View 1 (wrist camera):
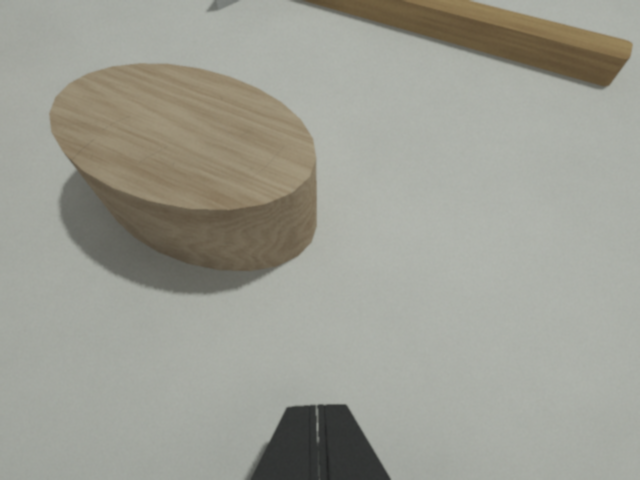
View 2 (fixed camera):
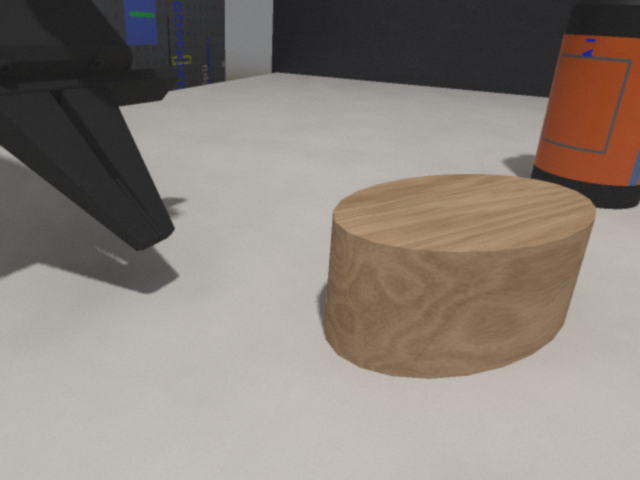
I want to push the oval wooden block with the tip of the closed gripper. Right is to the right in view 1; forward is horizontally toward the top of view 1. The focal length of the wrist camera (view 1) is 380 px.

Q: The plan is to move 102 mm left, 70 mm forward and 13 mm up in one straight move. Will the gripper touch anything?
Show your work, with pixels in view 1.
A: Path of the gripper's tip: [316, 410] to [16, 180]
Height above the table: 22 mm to 35 mm
Nothing is in the way.
Answer: No
